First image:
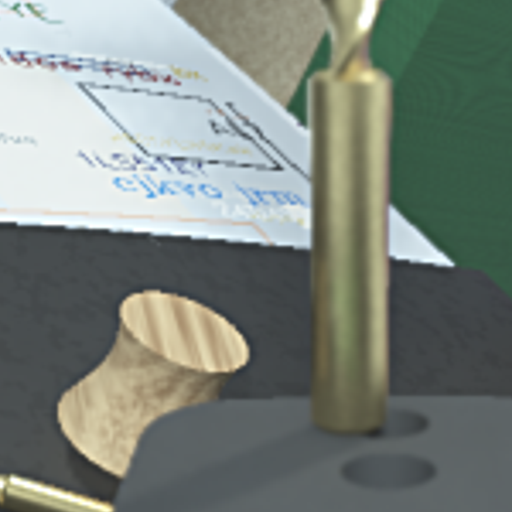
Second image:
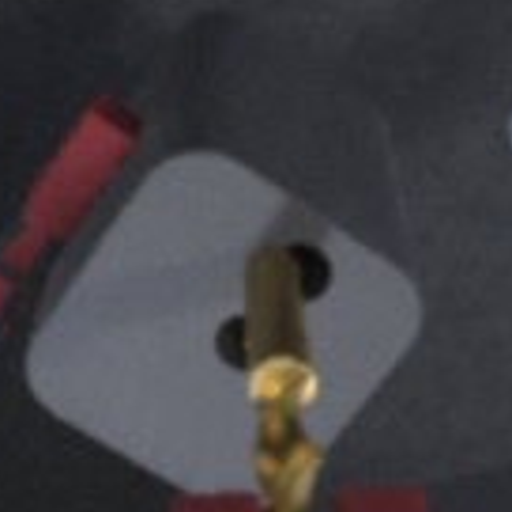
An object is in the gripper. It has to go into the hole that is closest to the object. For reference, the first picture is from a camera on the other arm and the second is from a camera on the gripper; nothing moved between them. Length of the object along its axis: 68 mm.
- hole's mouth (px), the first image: [385, 423]
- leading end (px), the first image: [348, 426]
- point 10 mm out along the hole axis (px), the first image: [384, 314]
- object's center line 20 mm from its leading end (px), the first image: [349, 198]
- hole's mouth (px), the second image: [299, 273]
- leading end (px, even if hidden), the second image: [270, 269]
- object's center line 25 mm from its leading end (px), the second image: [280, 364]
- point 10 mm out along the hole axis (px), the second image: [301, 310]
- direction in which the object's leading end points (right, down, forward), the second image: [-0.08, -0.51, 0.85]
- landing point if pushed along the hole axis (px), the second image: [270, 268]
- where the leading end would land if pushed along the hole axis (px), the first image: [348, 429]
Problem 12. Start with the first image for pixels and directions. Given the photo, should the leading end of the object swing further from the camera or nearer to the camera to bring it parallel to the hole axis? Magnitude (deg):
3 degrees further
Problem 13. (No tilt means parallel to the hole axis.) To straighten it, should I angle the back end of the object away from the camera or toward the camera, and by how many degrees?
Toward the camera, 3 degrees
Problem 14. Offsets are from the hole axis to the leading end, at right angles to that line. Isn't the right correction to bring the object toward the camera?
No
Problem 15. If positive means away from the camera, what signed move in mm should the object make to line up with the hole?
+1.5 mm
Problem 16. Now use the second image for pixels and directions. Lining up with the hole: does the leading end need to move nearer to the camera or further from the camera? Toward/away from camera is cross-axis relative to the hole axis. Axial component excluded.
further
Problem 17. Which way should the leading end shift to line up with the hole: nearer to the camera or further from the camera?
further
